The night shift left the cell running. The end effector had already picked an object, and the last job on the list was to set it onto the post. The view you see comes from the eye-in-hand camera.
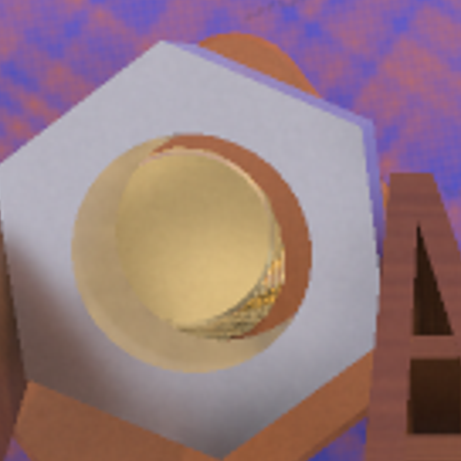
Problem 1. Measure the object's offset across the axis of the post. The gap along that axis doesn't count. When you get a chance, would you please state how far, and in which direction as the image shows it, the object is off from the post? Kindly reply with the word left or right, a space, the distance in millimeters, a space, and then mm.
right 5.0 mm
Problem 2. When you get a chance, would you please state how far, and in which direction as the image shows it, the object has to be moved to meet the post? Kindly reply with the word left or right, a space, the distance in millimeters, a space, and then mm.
left 5.0 mm
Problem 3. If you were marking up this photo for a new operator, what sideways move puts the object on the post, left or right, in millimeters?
Left, 5.0 mm
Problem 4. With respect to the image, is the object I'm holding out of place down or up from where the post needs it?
down
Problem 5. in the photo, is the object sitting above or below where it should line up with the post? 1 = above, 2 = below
2
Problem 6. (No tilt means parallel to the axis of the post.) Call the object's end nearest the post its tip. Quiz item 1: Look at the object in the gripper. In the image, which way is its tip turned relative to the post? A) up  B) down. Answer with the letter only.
A
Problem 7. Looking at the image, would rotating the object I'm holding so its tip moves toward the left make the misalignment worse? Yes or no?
No
